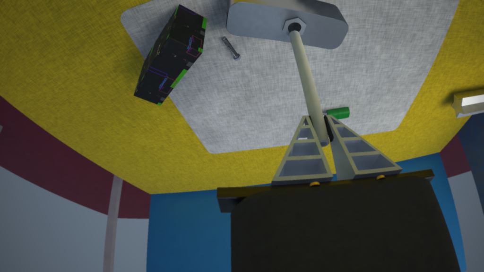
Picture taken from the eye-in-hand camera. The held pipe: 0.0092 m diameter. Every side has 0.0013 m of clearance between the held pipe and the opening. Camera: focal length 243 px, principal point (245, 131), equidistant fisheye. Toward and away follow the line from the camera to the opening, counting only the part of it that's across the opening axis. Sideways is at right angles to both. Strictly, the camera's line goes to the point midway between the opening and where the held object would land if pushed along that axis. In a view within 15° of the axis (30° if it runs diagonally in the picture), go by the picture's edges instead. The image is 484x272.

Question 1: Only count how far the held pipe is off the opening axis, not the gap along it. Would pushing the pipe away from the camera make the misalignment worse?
Yes
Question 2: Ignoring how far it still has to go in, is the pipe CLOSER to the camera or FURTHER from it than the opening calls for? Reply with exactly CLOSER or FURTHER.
FURTHER
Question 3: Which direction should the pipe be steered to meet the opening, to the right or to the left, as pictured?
It should be steered to the right.
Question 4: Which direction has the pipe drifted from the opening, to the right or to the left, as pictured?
It has drifted to the left.
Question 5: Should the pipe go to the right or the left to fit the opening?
It should go to the right.
